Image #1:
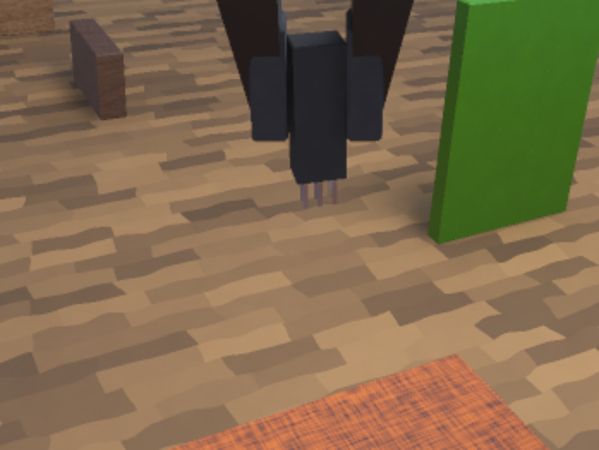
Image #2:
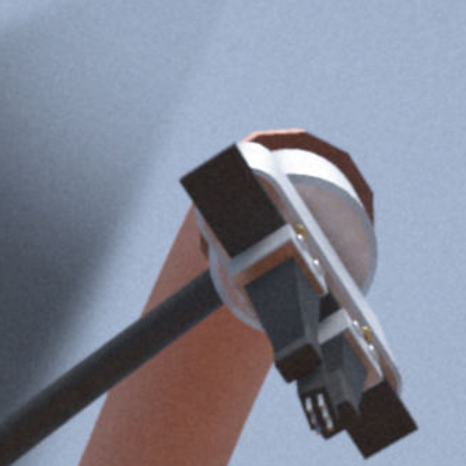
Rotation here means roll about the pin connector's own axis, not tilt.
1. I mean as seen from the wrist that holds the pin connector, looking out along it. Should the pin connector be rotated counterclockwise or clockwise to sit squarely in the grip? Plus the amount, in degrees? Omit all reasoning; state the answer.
13 degrees clockwise

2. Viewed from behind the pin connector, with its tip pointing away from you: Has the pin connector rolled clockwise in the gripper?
No

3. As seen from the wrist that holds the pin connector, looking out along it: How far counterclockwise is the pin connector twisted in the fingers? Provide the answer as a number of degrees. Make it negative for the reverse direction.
13
